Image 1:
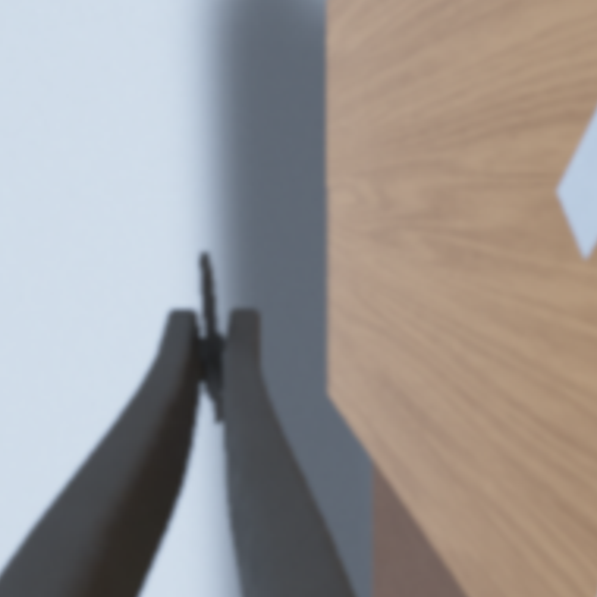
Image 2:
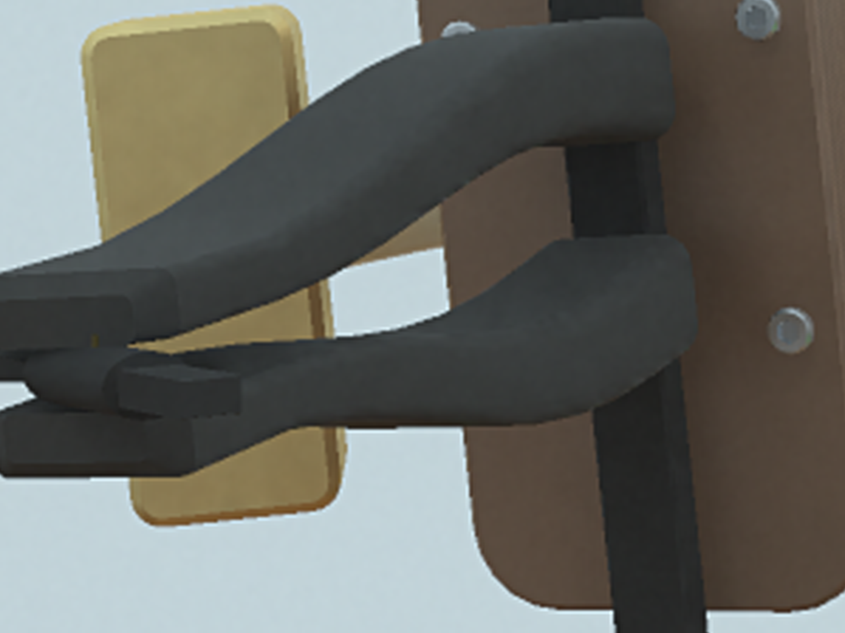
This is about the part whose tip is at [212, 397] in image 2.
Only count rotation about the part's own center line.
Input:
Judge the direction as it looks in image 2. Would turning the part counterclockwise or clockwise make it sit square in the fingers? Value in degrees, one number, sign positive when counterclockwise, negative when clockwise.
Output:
+5.5
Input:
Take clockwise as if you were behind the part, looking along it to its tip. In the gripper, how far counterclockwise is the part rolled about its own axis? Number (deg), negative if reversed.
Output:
+5.5
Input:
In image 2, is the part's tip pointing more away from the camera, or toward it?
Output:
toward
